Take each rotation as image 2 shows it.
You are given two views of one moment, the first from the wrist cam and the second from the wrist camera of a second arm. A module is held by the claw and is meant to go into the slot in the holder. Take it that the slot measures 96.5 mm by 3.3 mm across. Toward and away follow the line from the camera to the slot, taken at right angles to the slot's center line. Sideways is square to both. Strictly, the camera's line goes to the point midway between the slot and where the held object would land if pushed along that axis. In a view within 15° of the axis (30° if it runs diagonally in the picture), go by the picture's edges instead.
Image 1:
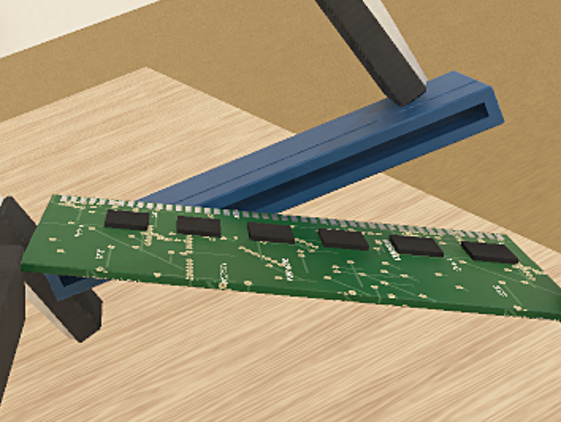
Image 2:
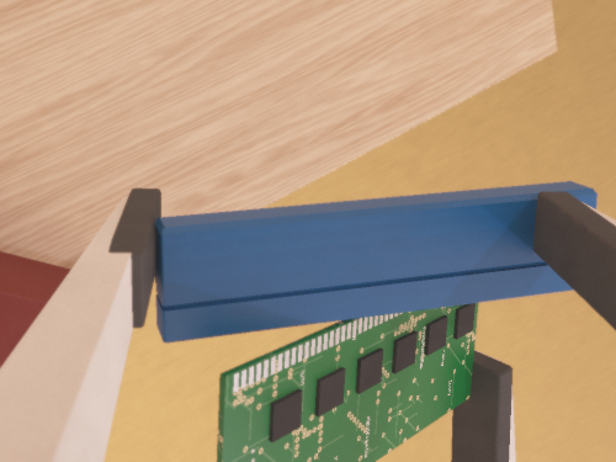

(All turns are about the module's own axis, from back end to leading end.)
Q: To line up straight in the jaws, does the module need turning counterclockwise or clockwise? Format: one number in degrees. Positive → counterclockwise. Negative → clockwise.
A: -4.2
